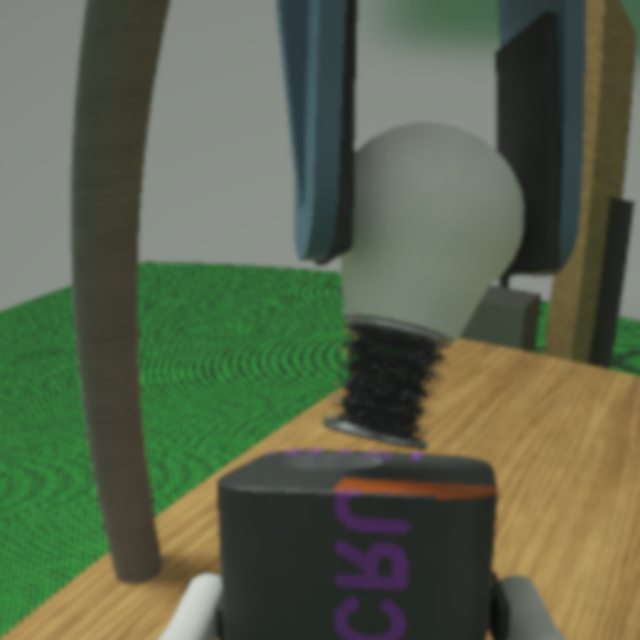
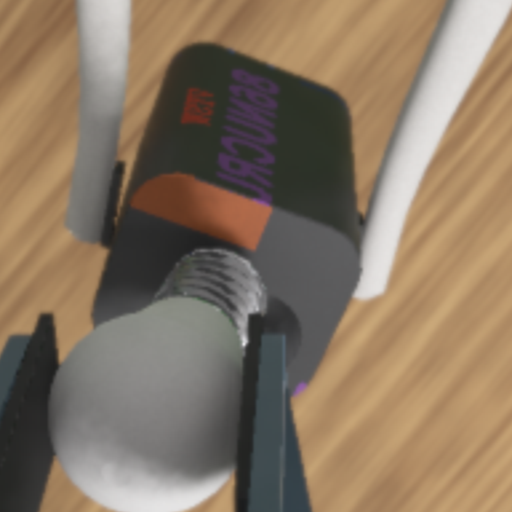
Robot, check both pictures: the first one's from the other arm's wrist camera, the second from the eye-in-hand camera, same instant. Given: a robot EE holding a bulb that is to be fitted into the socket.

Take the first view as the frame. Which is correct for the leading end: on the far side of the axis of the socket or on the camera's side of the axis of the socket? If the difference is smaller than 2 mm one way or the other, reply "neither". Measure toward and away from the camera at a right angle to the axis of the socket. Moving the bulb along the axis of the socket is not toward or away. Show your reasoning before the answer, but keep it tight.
The first view: leading end at x=374, y=437, socket at x=328, y=460
The second view: leading end at x=219, y=290, socket at x=250, y=335
Let g be the gap along the axis, d the offset away from the first view's camera, and s the offset to the right in the first view
s ≈ 7.1 mm
In the first view it looks 3.4 mm out along the axis: 0.99 g + 0.16 d - 0.01 s = 3.4
In the second view it looks -7.0 mm out along the axis: 0.52 g + 0.84 d - 0.11 s = -7.0
Solving: g = 5.2 mm, d = -10.6 mm
Answer: camera's side
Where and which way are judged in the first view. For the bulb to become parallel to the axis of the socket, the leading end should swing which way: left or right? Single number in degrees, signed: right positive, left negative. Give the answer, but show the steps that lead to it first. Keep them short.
Leading end at x=374, y=437
30 mm back along its center line: x=419, y=246
If it were straight, that would be at x=377, y=238
The difference has a component of 42.8 px right
At about 6.83 px/mm, that's 42.8 / 6.83 = 6.3 mm
Its back end leans asin(6.3 / 30) = 12° that way, so its leading end points left
Answer: 12
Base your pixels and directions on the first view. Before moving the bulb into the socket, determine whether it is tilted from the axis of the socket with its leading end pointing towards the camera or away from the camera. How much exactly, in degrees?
towards, 4 degrees
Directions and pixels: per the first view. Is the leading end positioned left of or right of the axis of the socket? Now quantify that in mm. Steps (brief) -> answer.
Leading end at x=374, y=437, socket at x=328, y=460
Gap along the axis ≈ 5.2 mm
Pushed straight in, it lands at x=373, y=472
Its miss has a component of 45.0 px right
Scale that way ≈ 6.32 px/mm
Offset = 45.0 / 6.32 = 7.1 mm
Answer: right, 7.1 mm
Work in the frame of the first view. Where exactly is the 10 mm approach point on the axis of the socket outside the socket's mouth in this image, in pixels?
x=329, y=400
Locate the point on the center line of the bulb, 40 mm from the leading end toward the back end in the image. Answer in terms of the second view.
x=139, y=433
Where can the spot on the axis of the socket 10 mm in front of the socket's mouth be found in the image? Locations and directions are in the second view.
x=248, y=367
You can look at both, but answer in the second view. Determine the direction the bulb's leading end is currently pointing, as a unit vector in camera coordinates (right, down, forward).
[0.22, -0.51, 0.83]
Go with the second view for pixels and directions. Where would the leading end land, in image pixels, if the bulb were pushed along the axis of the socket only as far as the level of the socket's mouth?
x=221, y=274
